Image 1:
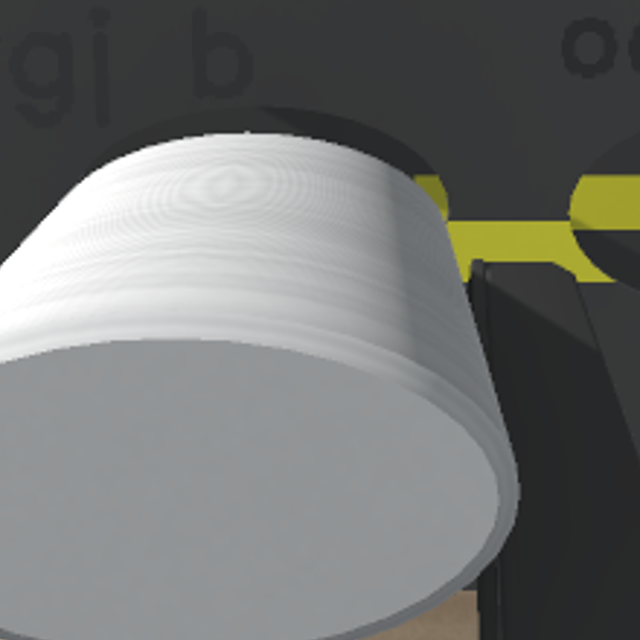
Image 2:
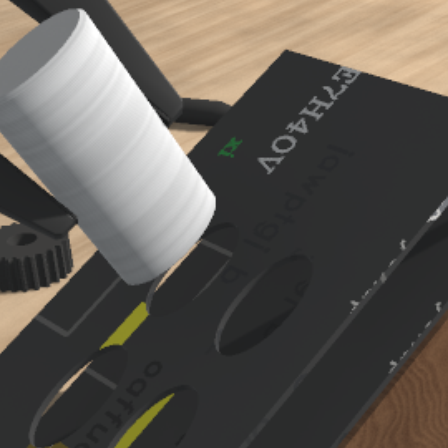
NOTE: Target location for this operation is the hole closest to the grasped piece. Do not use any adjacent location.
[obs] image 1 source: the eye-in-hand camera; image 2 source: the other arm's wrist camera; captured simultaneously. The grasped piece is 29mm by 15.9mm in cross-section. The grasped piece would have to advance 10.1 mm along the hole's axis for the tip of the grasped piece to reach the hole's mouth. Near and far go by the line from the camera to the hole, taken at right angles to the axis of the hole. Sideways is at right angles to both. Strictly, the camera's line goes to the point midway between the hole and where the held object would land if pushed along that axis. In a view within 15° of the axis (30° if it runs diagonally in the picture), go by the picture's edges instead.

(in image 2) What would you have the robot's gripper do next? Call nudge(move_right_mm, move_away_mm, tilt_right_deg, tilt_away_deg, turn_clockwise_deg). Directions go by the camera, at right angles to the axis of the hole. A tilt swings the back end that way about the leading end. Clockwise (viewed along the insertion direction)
nudge(-0.2, -0.3, 0, 0, 0)

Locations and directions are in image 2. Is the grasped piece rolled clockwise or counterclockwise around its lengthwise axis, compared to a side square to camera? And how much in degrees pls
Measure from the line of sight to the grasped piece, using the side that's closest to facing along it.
Counterclockwise, 18°
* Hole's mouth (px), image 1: [260, 212]
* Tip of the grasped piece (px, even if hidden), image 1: [249, 239]
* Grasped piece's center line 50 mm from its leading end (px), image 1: [191, 442]
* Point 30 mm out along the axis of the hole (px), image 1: [236, 295]
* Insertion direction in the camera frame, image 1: [0.00, -0.25, 0.97]
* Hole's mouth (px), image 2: [192, 268]
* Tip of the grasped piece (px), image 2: [171, 240]
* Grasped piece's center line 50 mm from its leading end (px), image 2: [52, 84]
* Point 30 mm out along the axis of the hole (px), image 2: [127, 184]
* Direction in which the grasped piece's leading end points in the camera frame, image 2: [0.37, 0.61, 0.70]
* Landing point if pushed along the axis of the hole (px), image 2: [192, 267]
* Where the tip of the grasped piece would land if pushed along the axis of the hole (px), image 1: [256, 215]
